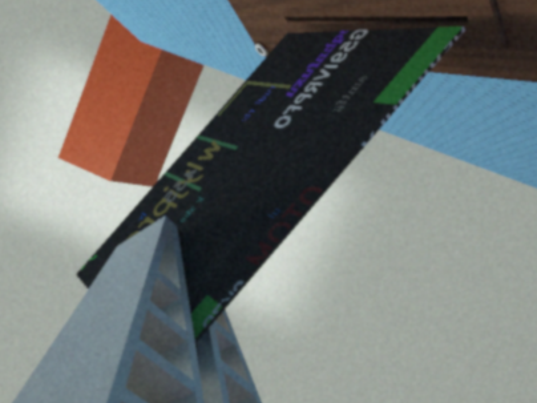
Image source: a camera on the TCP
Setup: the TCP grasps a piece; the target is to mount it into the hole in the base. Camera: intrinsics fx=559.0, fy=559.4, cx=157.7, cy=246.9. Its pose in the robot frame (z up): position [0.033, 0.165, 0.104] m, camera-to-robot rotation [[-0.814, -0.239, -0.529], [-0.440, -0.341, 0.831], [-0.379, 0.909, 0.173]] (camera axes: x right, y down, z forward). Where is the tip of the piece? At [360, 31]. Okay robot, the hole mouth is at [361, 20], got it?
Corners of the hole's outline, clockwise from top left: [287, 17], [461, 17], [463, 23], [290, 22]
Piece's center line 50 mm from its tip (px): [216, 196]
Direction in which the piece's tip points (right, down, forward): [0.66, -0.75, 0.04]
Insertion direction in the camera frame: [0.68, -0.73, 0.06]
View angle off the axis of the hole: 57.8°
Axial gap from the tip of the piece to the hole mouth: 0.003 m
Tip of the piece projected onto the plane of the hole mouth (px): [370, 20]
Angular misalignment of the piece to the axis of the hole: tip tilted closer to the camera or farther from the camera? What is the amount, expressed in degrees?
Closer, 1.4°
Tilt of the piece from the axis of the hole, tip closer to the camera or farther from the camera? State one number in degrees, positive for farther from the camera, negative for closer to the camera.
-1.4
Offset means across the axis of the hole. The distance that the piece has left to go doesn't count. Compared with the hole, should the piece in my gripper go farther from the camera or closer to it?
It should go farther from the camera.
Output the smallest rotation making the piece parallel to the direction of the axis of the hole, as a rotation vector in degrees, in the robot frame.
[0, 3, 0]
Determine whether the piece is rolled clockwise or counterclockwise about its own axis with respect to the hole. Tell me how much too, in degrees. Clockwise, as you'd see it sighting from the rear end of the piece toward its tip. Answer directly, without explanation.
Counterclockwise, 3.2°
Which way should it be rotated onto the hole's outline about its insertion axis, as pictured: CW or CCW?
CW
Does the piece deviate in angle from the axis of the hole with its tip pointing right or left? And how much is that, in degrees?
Left, 2.3°
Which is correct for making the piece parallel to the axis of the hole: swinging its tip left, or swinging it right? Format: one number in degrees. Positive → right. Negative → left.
2.3
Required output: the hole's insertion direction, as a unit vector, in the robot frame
[-0.42, 0.00, -0.91]
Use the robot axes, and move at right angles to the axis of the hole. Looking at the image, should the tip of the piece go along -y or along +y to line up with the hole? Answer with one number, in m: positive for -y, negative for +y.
-0.003
